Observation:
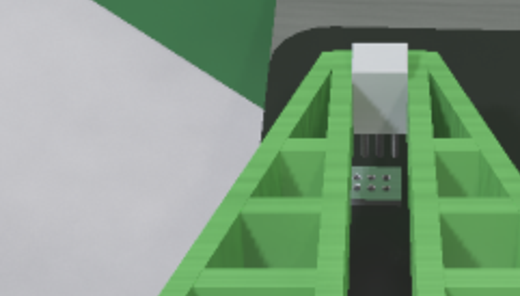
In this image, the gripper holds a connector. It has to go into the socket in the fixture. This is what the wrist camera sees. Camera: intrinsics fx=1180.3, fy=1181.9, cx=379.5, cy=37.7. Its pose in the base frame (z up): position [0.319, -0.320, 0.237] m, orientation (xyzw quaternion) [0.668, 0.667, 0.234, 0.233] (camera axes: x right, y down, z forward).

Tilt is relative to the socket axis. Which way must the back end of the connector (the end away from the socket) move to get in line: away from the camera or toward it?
Away from the camera

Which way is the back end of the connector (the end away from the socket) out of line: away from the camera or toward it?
Toward it

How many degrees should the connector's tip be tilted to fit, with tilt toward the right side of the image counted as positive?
-2°

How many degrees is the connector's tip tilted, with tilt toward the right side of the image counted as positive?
2°

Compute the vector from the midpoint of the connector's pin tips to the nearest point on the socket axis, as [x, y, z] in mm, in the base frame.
[0.0, -1.2, -0.1]

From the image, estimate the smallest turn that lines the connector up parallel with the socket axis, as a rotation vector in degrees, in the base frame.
[0, -8, -2]

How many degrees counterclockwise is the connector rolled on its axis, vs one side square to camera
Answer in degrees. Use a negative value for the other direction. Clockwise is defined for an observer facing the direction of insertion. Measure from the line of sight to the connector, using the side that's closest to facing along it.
0

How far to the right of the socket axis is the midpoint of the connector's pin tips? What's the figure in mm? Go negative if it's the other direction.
1.2

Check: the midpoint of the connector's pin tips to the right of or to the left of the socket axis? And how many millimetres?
1.2 mm right
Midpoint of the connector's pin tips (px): (379, 149)
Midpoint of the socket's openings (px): (371, 182)
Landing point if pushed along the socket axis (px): (378, 183)
